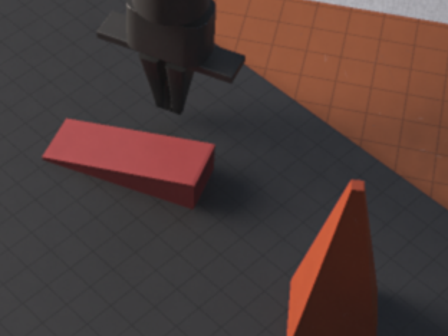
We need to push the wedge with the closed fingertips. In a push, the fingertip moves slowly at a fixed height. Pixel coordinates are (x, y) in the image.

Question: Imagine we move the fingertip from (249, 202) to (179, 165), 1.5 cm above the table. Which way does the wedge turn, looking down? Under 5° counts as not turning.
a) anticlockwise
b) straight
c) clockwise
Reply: b
